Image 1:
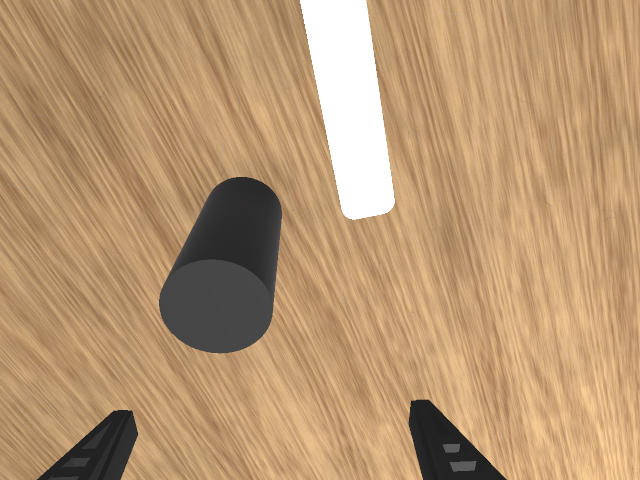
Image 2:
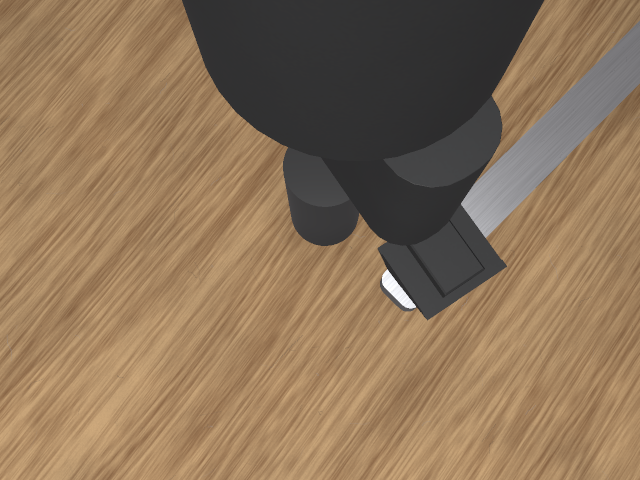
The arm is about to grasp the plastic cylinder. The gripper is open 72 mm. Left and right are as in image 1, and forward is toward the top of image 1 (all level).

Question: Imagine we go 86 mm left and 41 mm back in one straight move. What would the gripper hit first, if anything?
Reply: Nothing
